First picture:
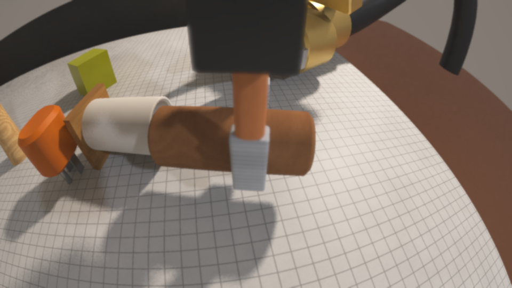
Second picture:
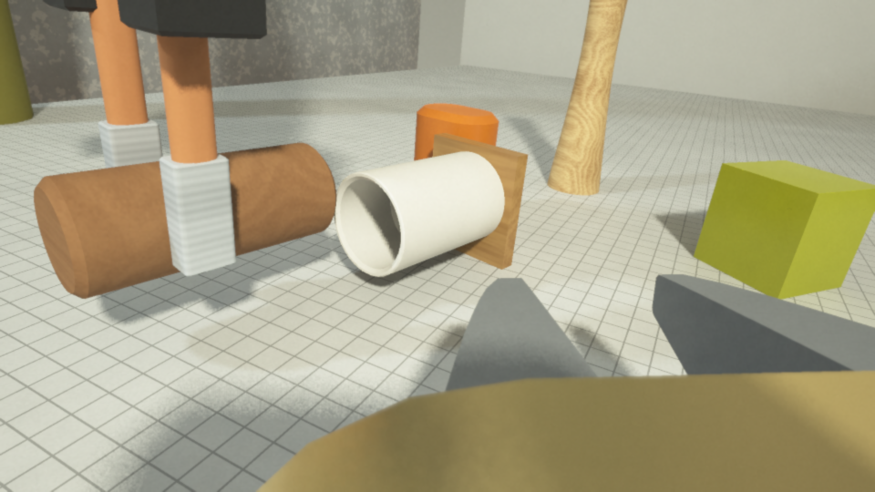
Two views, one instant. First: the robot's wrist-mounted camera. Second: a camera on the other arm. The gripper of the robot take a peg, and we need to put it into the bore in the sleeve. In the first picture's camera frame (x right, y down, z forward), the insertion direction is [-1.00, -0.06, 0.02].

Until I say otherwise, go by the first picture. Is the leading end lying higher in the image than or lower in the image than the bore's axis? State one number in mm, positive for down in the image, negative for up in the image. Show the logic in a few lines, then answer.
Leading end at (160, 135), bore at (163, 126)
Gap along the axis ≈ 7.7 mm
Pushed straight in, it lands at (146, 135)
Its miss has a component of 9.7 px down in the image
Scale that way ≈ 1.86 px/mm
Offset = 9.7 / 1.86 = 5.2 mm
=> 5.2

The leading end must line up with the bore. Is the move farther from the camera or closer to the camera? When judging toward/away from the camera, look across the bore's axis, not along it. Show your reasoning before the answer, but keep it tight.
The first picture: leading end at (160, 135), bore at (163, 126)
The second picture: leading end at (312, 187), bore at (366, 225)
Let g be the gap along the axis, d the offset away from the first picture's camera, and s the offset downward in the first picture
s ≈ 5.2 mm
In the first picture it looks -1.7 mm out along the axis: 0.9 g + 0.43 d - 0.01 s = -1.7
In the second picture it looks -16.8 mm across the axis (down is positive): 0.94 d + 0.33 s = -16.8
Solving: g = 7.6 mm, d = -19.7 mm
=> Farther
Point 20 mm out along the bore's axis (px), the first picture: (195, 127)
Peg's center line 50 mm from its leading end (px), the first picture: (263, 141)
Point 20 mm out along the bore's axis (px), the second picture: (314, 241)
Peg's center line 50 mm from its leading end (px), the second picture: (149, 221)
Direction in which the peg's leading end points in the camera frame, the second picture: [0.67, -0.25, 0.70]
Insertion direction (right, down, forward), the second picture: [0.67, -0.25, 0.70]
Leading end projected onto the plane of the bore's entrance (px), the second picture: (331, 183)

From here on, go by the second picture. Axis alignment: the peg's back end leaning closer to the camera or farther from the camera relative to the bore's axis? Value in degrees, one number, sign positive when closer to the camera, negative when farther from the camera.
0

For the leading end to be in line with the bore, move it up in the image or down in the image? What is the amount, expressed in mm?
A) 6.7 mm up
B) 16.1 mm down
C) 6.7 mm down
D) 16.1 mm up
B
